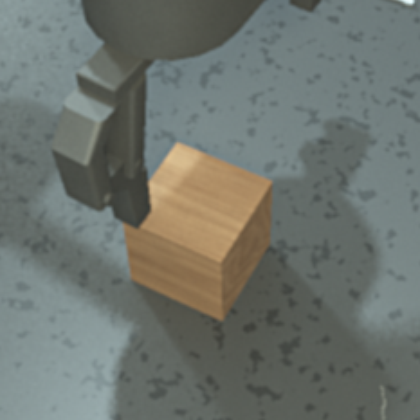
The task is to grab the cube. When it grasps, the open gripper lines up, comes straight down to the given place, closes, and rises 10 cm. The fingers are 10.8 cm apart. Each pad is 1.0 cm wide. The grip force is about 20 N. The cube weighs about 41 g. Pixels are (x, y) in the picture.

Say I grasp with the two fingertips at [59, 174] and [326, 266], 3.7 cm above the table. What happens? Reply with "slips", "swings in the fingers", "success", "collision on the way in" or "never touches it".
success
